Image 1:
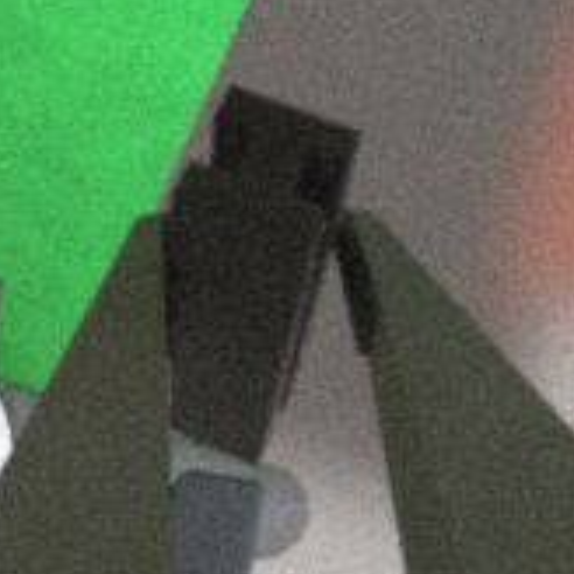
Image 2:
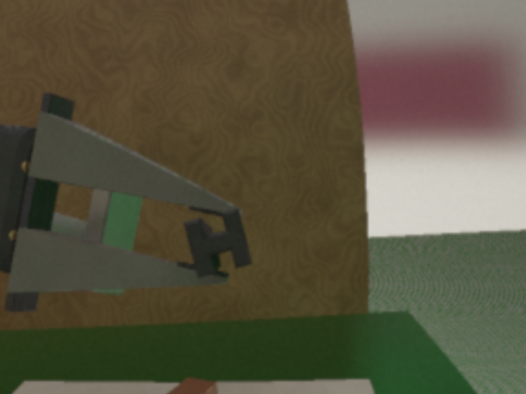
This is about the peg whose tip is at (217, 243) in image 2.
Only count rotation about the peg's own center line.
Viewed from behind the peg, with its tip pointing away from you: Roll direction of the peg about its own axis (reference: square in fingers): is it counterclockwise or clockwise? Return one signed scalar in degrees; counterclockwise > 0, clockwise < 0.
-27

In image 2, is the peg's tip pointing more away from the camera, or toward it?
Toward

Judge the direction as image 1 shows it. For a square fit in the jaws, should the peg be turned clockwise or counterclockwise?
Counterclockwise
